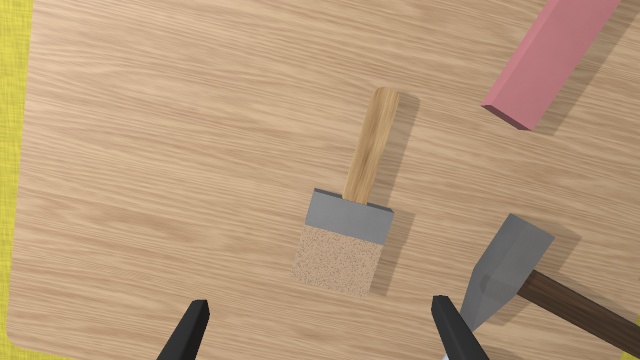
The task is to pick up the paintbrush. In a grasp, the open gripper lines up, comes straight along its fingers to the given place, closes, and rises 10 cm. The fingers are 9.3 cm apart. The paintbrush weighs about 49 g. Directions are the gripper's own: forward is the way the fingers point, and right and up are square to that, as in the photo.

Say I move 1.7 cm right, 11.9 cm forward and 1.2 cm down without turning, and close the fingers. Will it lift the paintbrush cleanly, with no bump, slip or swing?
Yes

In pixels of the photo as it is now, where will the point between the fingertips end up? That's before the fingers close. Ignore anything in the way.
[341, 196]

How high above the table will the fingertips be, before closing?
0.8 cm
